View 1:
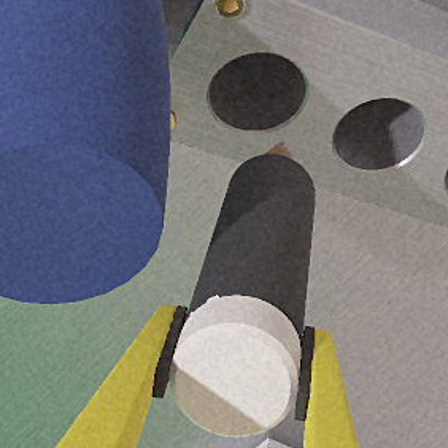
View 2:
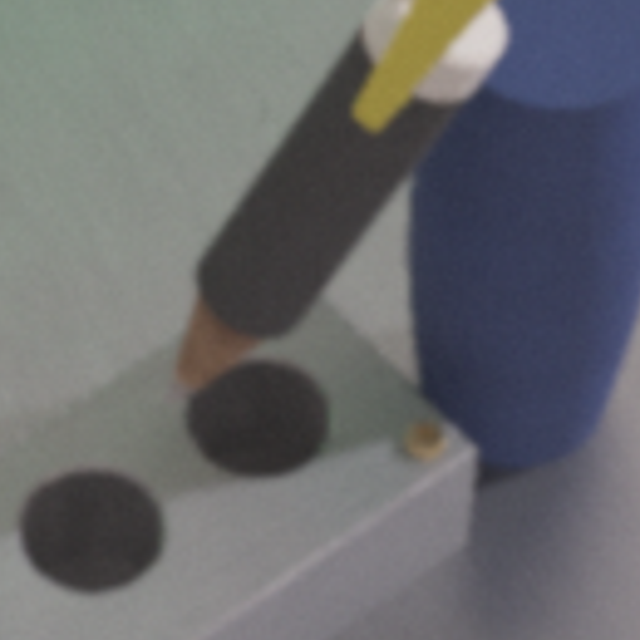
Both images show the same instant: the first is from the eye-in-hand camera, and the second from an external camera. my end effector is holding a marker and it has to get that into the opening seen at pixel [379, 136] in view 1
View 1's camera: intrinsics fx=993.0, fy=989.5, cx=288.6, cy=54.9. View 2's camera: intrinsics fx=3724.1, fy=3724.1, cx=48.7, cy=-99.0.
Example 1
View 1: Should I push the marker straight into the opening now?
No. Tilt the marker's rear end 6° right and 23° to the far side, pivoting on its leading end. Move the marker 22.3 mm right and 8.3 mm to the far side. Then guide it straight in.
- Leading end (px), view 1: (281,145)
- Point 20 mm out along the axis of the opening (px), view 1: (399,194)
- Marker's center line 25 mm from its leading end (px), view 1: (273,187)
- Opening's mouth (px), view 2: (91,528)
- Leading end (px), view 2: (170,400)
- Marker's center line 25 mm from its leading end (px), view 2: (237,307)
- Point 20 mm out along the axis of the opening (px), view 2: (89,454)
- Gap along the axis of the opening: 3.1 mm
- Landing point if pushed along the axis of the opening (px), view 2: (170,412)
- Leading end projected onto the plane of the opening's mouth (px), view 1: (279,136)
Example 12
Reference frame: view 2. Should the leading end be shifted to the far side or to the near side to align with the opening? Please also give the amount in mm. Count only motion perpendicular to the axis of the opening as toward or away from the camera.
20.3 mm to the near side
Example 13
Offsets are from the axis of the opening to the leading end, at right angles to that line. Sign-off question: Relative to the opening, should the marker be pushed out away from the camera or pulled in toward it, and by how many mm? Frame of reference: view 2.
In toward the camera, 20.3 mm
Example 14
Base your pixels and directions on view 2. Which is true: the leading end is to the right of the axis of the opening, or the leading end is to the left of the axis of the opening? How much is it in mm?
12.3 mm right
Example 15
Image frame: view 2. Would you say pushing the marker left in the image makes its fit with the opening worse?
No
